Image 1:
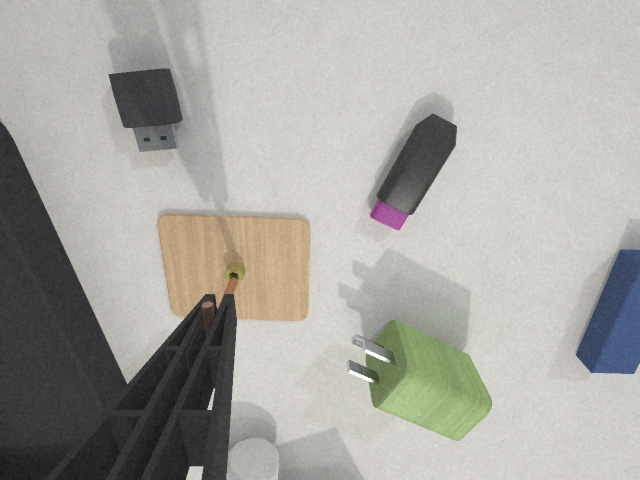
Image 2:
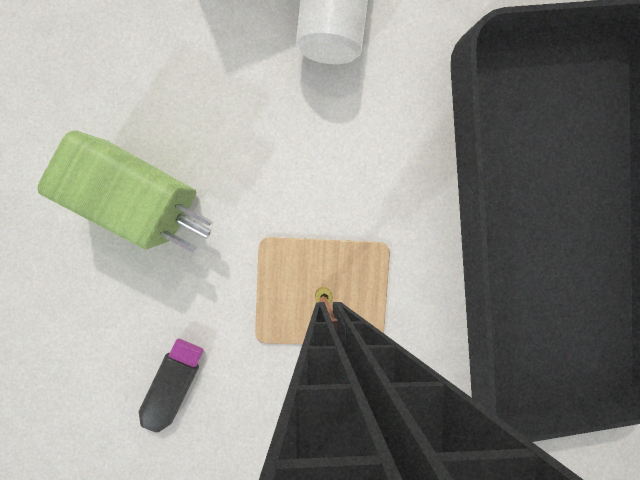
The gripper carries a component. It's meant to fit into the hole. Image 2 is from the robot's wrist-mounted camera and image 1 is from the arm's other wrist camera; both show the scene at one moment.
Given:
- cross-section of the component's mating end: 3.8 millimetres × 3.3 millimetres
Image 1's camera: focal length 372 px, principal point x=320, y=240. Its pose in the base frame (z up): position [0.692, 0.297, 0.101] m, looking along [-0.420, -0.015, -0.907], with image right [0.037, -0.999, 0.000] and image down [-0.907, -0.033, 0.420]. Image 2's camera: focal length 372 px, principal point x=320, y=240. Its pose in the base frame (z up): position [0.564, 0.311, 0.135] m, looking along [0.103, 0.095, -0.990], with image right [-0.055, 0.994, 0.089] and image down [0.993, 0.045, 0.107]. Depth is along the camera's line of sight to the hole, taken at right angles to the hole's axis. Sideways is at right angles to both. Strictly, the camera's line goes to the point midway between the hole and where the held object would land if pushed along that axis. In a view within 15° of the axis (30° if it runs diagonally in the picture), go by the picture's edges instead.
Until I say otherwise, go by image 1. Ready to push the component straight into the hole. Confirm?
No. Roll the component 2° clockwise, as seen from its tail end. Shift the component 1 mm left. Then push it straight in.
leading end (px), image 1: x=234, y=280
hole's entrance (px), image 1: x=233, y=276
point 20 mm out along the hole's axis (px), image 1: x=222, y=303
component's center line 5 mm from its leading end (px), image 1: x=231, y=287
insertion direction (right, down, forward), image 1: [0.00, -0.42, 0.91]
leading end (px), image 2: x=323, y=299
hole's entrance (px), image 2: x=324, y=297
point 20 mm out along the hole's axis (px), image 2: x=329, y=310
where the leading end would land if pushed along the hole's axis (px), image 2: x=322, y=297
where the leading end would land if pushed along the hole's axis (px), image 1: x=235, y=276
